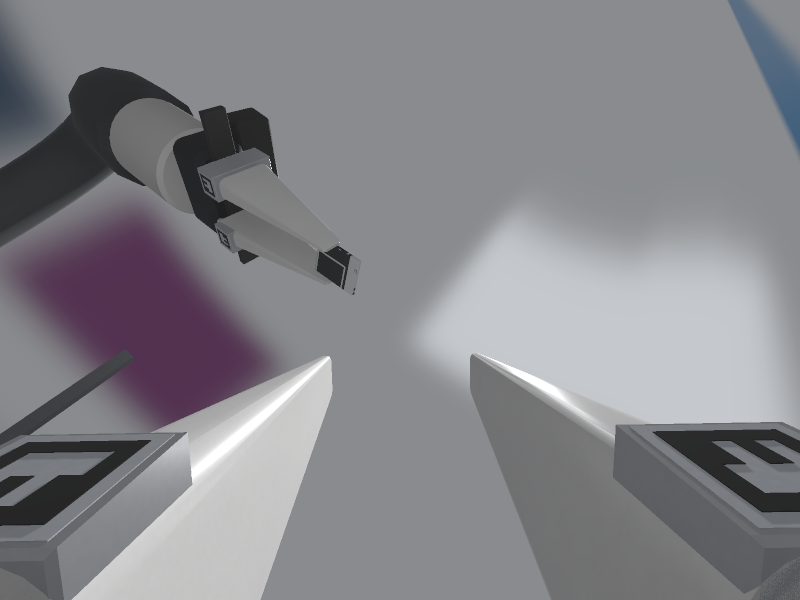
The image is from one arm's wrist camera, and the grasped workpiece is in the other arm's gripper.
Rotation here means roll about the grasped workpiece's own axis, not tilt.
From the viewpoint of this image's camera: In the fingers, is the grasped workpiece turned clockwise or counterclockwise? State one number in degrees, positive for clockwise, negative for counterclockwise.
+13
